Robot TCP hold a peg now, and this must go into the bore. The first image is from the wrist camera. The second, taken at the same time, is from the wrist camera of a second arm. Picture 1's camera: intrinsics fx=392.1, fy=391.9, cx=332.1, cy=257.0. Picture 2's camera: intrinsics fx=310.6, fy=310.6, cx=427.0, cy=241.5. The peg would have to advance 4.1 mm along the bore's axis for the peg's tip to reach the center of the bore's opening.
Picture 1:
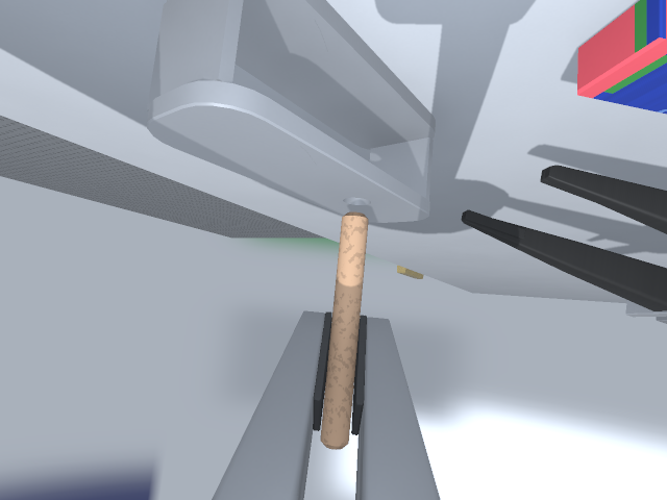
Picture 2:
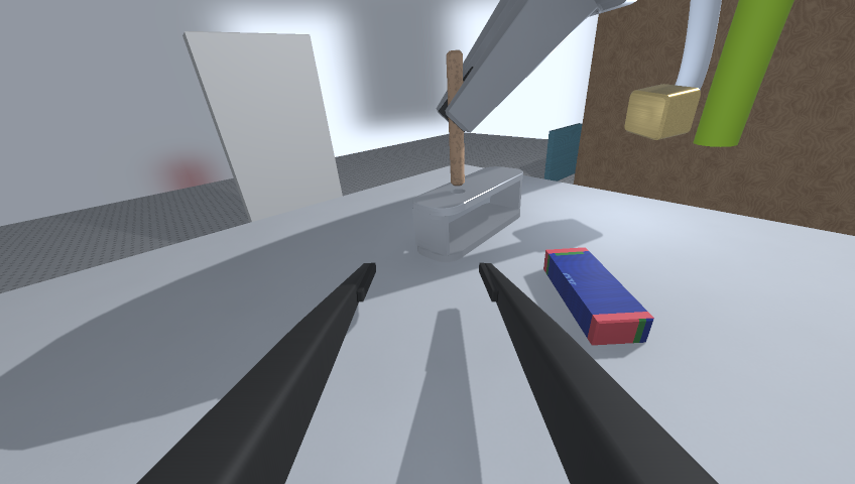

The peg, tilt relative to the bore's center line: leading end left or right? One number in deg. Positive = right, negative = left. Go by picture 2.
0

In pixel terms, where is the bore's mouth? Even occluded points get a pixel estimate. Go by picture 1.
(357, 201)

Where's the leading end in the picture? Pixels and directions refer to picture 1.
(355, 214)

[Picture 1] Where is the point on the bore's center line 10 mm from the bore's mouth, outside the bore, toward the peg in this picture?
(354, 232)

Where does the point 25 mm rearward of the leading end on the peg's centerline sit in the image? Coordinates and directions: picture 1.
(348, 292)

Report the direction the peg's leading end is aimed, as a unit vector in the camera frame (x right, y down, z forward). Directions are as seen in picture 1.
[0.10, -0.99, 0.11]

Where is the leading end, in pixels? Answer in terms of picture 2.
(457, 184)

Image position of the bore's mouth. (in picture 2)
(458, 191)

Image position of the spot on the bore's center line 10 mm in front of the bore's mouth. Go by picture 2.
(457, 175)

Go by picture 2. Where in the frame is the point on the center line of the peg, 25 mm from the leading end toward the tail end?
(456, 143)

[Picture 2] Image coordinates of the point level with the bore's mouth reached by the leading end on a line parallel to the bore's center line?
(457, 191)

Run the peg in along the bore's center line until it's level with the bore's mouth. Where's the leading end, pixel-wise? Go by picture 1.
(356, 201)

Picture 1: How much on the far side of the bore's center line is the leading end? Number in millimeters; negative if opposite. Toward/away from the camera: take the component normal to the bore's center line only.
+0.1

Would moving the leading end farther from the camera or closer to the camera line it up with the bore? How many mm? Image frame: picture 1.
0.1 mm closer
